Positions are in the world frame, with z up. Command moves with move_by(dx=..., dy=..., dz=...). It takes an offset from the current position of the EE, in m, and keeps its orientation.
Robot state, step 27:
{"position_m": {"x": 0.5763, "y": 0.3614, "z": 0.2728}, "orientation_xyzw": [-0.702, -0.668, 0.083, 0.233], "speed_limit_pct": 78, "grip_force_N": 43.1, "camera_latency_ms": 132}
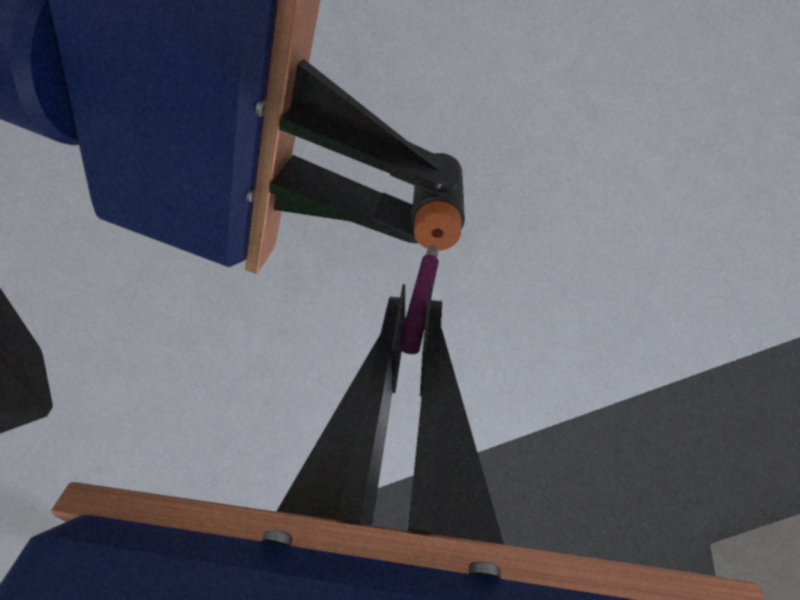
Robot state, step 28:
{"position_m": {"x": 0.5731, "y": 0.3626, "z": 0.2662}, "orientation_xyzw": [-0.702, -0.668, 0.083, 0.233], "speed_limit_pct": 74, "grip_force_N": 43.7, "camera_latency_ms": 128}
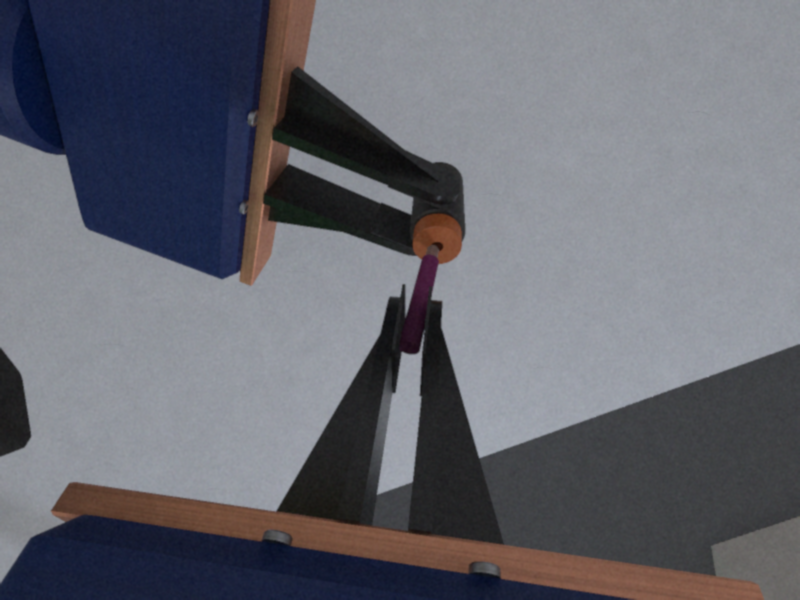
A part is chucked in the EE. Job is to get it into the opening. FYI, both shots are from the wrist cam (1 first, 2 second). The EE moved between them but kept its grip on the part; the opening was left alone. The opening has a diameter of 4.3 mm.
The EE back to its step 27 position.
move_by(dx=0.0032, dy=-0.0012, dz=0.0066)

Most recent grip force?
43.7 N

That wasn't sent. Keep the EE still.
move_by(dx=0.0000, dy=0.0000, dz=0.0000)
